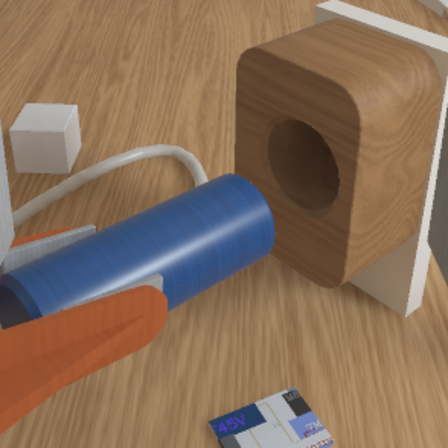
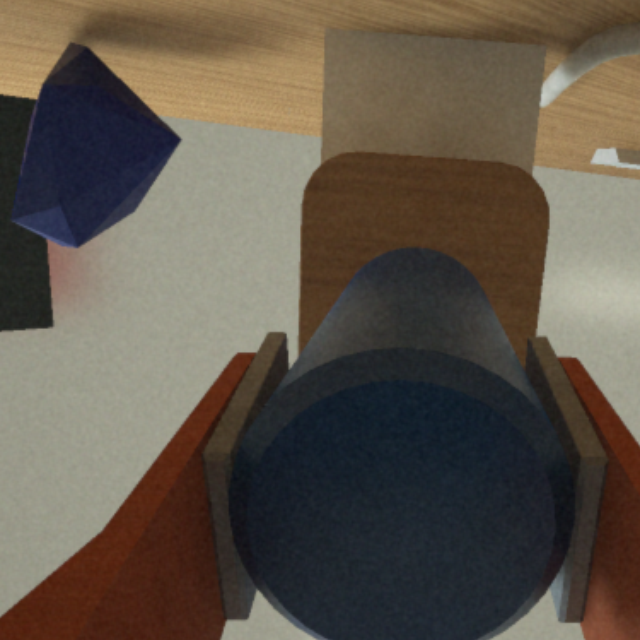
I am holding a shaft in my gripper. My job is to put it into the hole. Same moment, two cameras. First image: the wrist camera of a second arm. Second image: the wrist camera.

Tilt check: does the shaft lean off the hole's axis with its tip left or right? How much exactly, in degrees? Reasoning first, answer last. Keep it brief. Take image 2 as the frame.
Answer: Tip at (414, 322)
50 mm back along its center line: (408, 409)
If it were straight, that would be at (413, 399)
The difference has a component of 4.8 px left
At about 8.29 px/mm, that's 4.8 / 8.29 = 0.6 mm
Its rear end leans asin(0.6 / 50) = 1° that way, so its tip points right
=> Right, 1 deg

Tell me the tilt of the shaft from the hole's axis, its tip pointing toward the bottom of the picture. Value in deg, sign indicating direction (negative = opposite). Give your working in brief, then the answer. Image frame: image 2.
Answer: Tip at (414, 322)
50 mm back along its center line: (408, 409)
If it were straight, that would be at (413, 399)
The difference has a component of 10.7 px toward the bottom of the picture
At about 7.94 px/mm, that's 10.7 / 7.94 = 1.3 mm
Its rear end leans asin(1.3 / 50) = 1° that way, so its tip points toward the top of the picture
=> -1

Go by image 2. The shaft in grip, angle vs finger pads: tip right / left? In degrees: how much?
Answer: Right, 1 deg

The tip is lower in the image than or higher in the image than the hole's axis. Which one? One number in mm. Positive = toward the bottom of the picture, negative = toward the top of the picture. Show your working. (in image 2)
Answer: Tip at (414, 322), hole at (400, 351)
Gap along the axis ≈ 20.0 mm
Pushed straight in, it lands at (414, 306)
Its miss has a component of 45.0 px toward the top of the picture
Scale that way ≈ 4.45 px/mm
Offset = 45.0 / 4.45 = 10.1 mm
=> -10.1
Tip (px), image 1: (246, 214)
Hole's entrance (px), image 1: (298, 167)
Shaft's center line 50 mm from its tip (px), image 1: (113, 281)
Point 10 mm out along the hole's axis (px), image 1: (275, 178)
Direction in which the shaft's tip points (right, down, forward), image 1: [0.73, -0.32, 0.60]
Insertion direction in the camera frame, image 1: [0.74, -0.34, 0.58]
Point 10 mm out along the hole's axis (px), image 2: (398, 361)
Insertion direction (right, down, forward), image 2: [0.00, -0.27, 0.96]
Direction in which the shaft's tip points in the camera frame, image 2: [0.01, -0.30, 0.95]
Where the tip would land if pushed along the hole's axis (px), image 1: (290, 190)

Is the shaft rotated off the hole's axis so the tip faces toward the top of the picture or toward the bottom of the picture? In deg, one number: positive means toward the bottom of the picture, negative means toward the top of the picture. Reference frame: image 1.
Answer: 1
